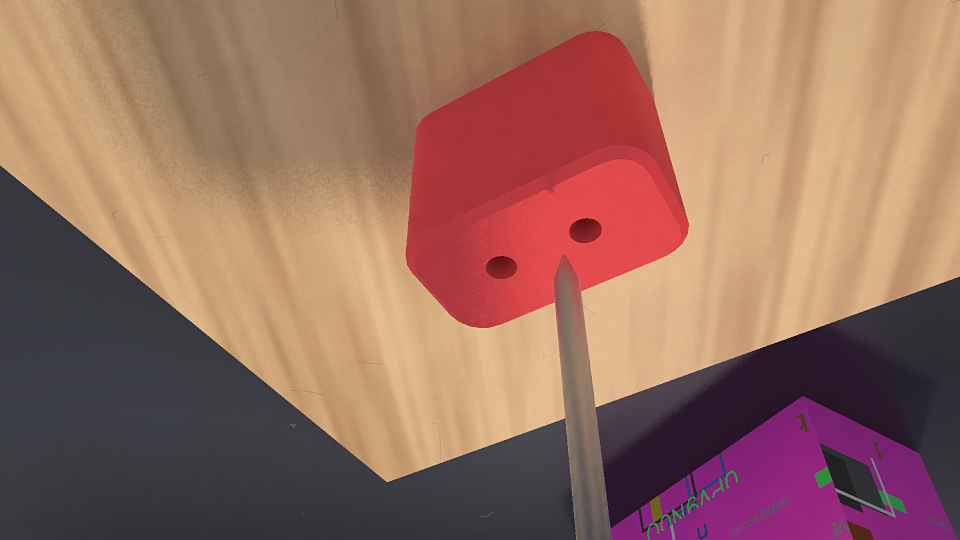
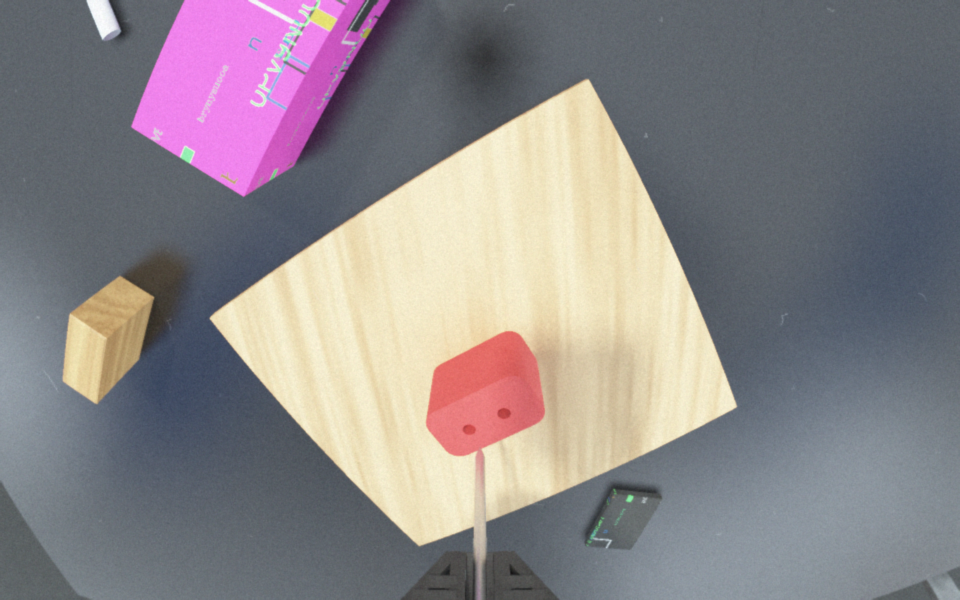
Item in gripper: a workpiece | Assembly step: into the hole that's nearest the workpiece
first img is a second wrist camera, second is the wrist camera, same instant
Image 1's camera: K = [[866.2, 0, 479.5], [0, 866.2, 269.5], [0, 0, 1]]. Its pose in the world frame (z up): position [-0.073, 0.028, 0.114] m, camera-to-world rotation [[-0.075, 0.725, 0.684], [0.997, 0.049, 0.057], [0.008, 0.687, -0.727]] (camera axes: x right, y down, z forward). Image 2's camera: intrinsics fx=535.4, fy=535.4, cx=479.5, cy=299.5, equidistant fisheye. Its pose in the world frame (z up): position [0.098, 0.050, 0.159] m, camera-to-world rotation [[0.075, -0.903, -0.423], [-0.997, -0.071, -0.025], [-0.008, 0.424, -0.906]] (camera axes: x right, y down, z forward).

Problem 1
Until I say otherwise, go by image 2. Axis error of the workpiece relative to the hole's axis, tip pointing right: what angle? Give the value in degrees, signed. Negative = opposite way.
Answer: 0
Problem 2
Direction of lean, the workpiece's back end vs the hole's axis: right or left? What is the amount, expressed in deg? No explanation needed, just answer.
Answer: 0°
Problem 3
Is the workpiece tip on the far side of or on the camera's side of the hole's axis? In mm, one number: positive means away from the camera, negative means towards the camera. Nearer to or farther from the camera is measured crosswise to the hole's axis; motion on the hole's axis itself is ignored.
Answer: 1.5
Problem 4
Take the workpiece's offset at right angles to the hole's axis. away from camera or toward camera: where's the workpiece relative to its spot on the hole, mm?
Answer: away from camera, 1.5 mm
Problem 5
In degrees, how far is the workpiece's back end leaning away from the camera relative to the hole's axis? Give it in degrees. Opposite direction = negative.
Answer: 1
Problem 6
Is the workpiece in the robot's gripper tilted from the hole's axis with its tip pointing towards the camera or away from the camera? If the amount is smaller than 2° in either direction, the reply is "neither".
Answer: neither
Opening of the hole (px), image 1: (585, 230)
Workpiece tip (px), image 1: (563, 255)
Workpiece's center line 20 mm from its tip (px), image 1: (577, 387)
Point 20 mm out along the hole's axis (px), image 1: (603, 352)
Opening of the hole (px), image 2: (469, 429)
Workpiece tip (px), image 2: (480, 447)
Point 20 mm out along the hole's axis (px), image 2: (467, 475)
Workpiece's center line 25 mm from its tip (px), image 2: (480, 510)
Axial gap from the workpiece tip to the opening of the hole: 6.3 mm
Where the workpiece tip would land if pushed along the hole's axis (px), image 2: (480, 433)
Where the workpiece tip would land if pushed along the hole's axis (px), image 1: (559, 221)
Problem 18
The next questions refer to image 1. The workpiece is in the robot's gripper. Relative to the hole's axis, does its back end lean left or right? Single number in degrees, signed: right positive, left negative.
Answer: 0
